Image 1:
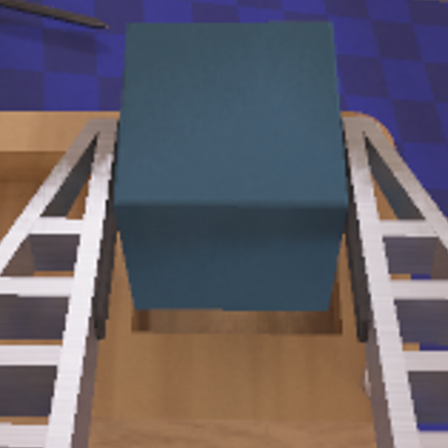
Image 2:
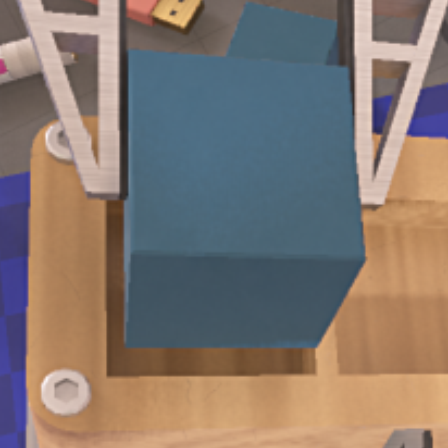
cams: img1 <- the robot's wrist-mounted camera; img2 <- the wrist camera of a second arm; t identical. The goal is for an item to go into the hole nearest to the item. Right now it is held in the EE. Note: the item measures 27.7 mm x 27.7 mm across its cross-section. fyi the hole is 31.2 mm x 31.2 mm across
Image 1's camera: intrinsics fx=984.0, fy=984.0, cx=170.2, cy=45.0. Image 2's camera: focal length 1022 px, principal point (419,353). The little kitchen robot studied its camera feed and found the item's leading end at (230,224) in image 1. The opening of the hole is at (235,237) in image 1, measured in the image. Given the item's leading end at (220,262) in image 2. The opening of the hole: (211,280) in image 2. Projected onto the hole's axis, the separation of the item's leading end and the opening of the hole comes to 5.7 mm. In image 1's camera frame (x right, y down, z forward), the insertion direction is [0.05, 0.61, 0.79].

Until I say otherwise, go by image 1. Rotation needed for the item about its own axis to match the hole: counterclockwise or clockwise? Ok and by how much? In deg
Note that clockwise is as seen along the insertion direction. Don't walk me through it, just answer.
0°
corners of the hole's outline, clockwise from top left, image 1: (141,151), (328,152), (342,335), (131,332)
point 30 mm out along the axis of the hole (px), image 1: (235,135)
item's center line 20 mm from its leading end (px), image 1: (229,156)
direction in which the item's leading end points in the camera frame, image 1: [0.05, 0.60, 0.80]
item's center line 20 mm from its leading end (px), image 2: (235,200)
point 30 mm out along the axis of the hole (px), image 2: (233,188)
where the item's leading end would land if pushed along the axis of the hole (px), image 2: (216,277)
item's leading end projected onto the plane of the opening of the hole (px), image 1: (230,240)
